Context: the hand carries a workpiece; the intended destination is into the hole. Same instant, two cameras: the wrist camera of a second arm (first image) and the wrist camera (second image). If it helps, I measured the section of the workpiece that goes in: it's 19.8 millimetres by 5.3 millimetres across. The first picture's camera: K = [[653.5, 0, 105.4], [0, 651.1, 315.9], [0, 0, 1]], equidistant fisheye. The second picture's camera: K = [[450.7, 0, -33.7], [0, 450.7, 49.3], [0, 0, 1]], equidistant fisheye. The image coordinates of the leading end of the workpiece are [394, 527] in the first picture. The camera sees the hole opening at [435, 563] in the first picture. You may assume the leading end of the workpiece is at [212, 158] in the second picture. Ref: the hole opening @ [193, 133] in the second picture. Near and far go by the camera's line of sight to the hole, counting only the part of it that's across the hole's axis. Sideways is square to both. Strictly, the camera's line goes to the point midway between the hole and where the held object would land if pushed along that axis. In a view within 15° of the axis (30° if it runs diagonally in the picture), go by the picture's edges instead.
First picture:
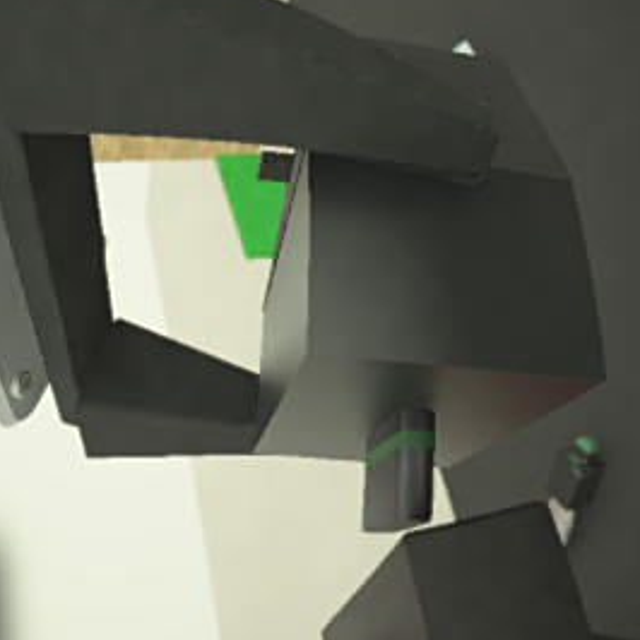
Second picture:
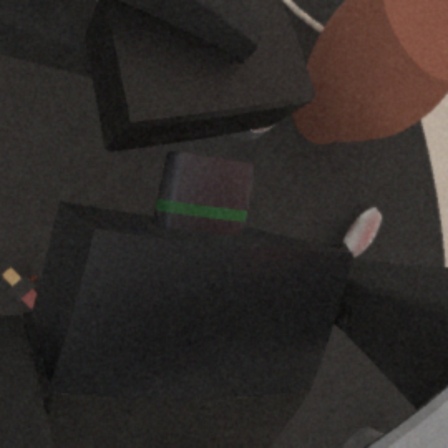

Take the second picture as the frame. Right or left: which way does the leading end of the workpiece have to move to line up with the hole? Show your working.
Tip at [212, 158], hole at [193, 133]
Gap along the axis ≈ 6.5 mm
Pushed straight in, it lands at [205, 126]
Its miss has a component of 13.1 px right
Scale that way ≈ 4.84 px/mm
Offset = 13.1 / 4.84 = 2.7 mm
=> left
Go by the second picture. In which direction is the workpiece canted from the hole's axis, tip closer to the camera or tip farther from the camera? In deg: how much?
closer, 4°
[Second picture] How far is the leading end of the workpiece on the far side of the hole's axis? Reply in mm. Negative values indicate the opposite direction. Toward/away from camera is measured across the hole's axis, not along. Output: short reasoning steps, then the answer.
The second picture: tip at [212, 158], hole at [193, 133]
The first picture: tip at [394, 527], hole at [435, 563]
Let g be the gap along the axis, d the offset away from the second picture's camera, and s the offset to the right in the second picture
s ≈ 2.7 mm
In the second picture it looks 5.7 mm out along the axis: 0.98 g + 0.2 d = 5.7
In the first picture it looks -4.0 mm across the axis (right is positive): 0.6 d - 0.8 s = -4.0
Solving: g = 6.4 mm, d = -3.1 mm
=> -3.1
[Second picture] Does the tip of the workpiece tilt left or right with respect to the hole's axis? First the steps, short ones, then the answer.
Tip at [212, 158]
50 mm back along its center line: [148, 394]
If it were straight, that would be at [239, 404]
The difference has a component of 92.5 px left
At about 5.05 px/mm, that's 92.5 / 5.05 = 18.3 mm
Its rear end leans asin(18.3 / 50) = 21° that way, so its tip points right
=> right
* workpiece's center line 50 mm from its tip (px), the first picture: [391, 209]
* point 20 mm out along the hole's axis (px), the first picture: [395, 435]
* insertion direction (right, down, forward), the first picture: [0.07, 0.76, -0.65]
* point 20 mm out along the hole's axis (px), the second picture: [211, 229]
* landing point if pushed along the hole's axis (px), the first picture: [406, 571]
